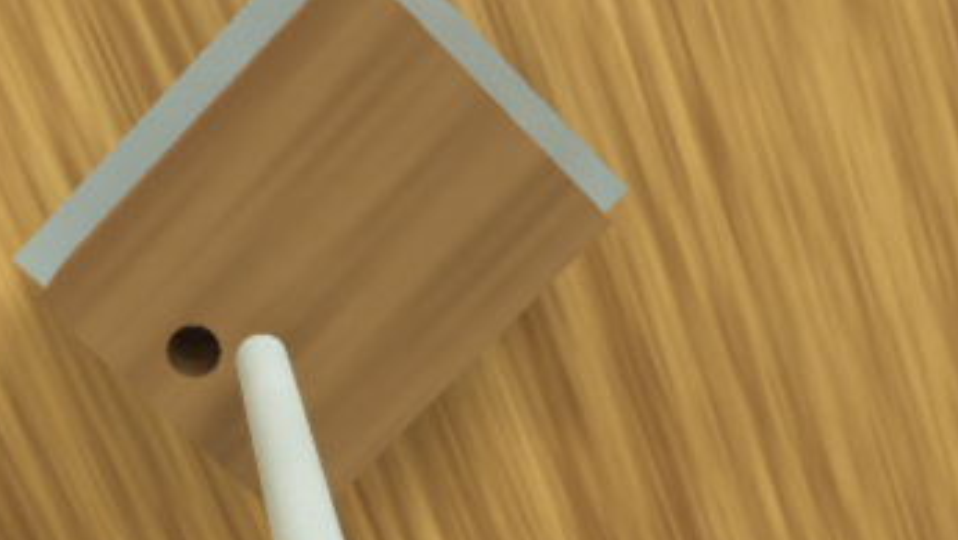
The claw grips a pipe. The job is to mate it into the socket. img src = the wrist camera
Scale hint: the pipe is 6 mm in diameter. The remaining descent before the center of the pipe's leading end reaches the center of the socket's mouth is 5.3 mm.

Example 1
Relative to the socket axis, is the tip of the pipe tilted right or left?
Left
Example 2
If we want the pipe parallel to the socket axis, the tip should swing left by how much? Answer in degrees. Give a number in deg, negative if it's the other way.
-5
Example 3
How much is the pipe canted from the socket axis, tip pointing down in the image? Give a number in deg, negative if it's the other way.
-4
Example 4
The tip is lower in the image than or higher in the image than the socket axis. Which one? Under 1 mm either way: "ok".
ok
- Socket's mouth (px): [193, 351]
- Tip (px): [261, 359]
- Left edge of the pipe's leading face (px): [236, 360]
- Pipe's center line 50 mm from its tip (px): [302, 518]
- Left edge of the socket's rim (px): [166, 351]
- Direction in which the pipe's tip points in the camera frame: [-0.15, -0.38, 0.91]
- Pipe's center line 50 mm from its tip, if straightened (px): [252, 483]
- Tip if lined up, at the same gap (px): [191, 361]
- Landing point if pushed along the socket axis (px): [262, 349]
